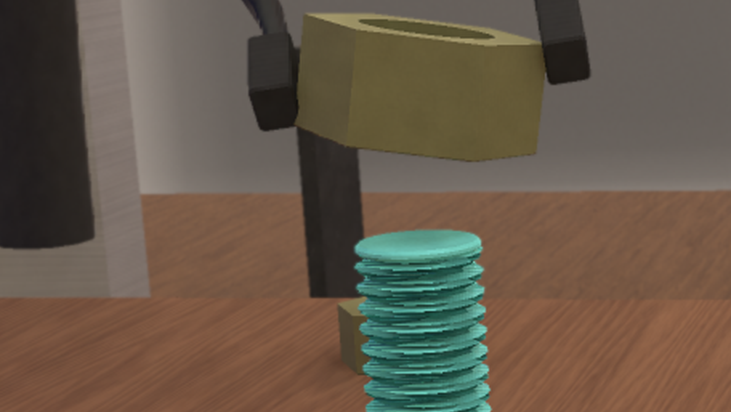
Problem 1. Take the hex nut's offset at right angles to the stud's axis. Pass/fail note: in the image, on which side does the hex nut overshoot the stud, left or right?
Right
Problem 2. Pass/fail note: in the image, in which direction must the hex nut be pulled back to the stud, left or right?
Left
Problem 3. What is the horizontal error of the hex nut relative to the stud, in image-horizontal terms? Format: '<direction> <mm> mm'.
right 1 mm
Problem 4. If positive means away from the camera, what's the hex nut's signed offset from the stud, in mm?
+5 mm
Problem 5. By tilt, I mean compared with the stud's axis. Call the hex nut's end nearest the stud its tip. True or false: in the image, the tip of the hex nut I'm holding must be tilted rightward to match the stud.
True
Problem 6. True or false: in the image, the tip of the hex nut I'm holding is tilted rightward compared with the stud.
False
